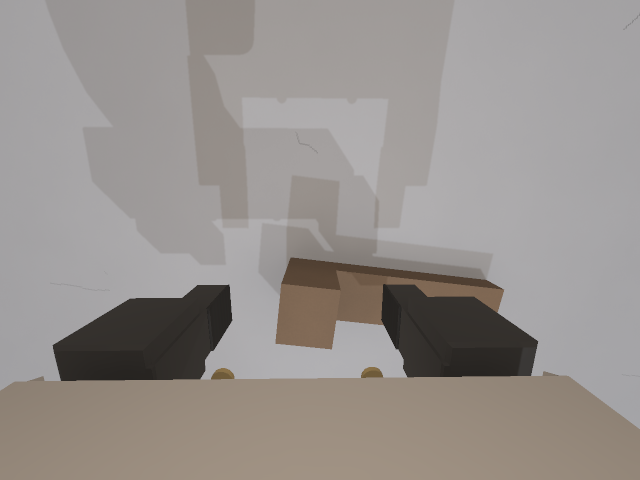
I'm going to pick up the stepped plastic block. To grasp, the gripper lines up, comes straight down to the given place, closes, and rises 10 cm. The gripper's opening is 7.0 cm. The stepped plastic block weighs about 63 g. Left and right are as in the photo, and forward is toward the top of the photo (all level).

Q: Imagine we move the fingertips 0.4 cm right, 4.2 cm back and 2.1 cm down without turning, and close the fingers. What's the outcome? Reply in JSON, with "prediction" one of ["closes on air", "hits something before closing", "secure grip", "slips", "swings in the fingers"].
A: {"prediction": "closes on air"}

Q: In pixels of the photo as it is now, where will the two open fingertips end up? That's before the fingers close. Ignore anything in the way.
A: (256, 353) and (376, 352)

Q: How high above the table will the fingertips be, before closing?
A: 1.2 cm

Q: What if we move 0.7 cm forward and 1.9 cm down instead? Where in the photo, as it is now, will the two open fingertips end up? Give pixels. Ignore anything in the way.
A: (241, 274) and (373, 274)

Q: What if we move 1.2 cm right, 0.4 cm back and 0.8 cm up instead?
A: (252, 318) and (412, 317)
